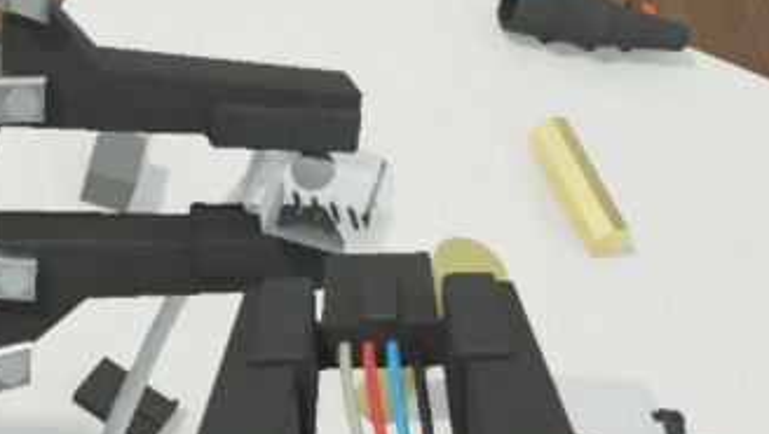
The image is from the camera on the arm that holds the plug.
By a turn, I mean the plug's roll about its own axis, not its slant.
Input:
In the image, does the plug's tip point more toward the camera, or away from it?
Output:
away
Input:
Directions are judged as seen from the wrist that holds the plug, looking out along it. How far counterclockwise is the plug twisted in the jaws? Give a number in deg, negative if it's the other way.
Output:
0
